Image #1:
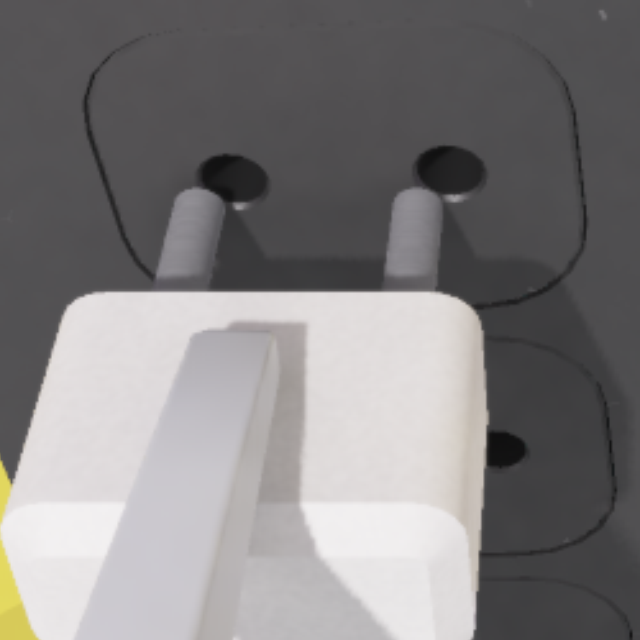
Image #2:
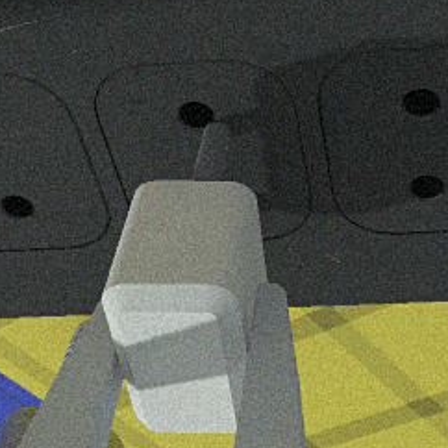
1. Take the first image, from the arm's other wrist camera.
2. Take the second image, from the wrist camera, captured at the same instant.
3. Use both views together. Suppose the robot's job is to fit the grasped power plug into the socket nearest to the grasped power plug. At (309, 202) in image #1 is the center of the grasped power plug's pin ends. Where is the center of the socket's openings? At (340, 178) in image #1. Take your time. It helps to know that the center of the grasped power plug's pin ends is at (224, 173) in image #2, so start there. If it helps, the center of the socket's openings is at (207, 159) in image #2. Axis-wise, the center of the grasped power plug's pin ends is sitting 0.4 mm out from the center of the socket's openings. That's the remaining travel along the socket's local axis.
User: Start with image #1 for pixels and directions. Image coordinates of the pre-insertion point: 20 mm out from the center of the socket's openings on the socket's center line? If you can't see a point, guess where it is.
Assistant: (307, 349)
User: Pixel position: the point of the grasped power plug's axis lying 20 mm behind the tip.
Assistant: (279, 374)
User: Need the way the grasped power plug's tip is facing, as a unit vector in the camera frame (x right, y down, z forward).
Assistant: [0.01, -0.65, 0.76]
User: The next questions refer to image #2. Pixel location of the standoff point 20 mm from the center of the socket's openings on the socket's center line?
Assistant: (188, 245)
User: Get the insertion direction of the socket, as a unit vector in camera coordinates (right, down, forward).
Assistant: [0.03, -0.66, 0.75]
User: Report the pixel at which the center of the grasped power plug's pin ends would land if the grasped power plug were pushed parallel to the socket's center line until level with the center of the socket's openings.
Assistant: (224, 171)
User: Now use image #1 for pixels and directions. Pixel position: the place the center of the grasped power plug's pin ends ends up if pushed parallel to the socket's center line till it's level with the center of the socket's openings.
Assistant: (310, 199)
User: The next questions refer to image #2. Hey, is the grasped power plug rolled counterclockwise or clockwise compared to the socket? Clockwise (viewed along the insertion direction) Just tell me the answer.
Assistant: Clockwise
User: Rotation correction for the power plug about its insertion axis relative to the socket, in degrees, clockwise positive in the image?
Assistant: -4.1
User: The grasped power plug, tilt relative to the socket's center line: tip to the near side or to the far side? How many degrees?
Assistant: 1.3° to the far side
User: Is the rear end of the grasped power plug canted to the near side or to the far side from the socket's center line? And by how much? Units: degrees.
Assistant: 1.3° to the near side
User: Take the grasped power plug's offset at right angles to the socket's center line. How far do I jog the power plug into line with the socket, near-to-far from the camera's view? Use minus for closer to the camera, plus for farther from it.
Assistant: -2.1 mm
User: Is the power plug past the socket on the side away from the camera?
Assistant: Yes
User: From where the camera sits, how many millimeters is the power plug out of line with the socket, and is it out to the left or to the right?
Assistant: 3.3 mm, to the right
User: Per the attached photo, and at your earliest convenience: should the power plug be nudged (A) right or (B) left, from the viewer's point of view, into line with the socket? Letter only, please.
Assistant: B
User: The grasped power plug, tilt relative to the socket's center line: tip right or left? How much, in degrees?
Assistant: 0.5° right
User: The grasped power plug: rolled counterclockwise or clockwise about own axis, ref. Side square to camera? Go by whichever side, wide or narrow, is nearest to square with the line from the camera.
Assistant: Counterclockwise
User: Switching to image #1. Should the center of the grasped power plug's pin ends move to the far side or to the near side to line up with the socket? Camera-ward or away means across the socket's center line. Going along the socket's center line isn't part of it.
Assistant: Near side
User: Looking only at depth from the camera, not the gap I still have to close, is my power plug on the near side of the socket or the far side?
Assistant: It's on the far side.
